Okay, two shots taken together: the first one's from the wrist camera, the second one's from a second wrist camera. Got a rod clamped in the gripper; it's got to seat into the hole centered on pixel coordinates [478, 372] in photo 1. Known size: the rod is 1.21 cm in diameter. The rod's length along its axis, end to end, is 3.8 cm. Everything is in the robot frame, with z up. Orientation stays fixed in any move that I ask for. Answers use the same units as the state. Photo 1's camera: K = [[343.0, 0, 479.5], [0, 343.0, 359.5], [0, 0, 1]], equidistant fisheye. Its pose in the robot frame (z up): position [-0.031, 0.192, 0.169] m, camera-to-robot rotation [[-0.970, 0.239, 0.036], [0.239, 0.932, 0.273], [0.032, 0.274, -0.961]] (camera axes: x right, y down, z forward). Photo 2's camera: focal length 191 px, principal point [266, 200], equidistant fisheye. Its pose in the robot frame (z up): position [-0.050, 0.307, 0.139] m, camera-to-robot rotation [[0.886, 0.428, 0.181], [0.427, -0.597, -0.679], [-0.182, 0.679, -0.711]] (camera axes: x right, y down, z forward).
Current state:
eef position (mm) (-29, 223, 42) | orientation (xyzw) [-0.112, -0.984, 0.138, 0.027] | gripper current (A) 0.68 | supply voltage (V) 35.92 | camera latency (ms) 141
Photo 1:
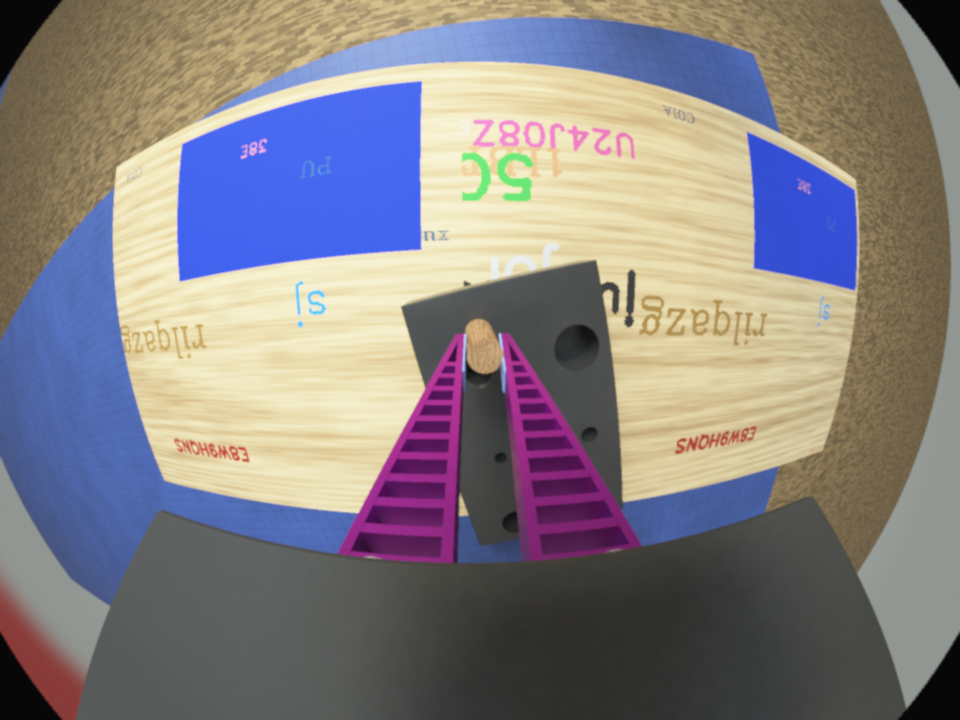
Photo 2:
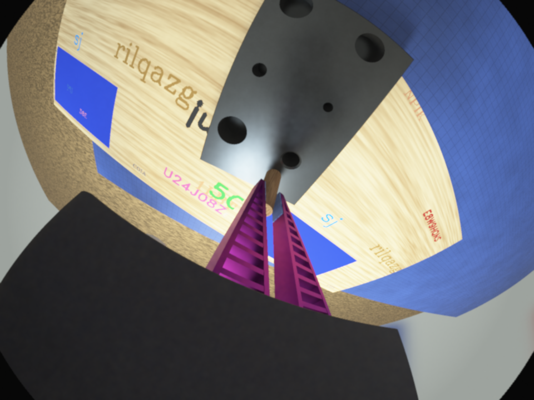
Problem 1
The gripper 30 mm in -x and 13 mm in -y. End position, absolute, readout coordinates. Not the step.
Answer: (-59, 210, 42)
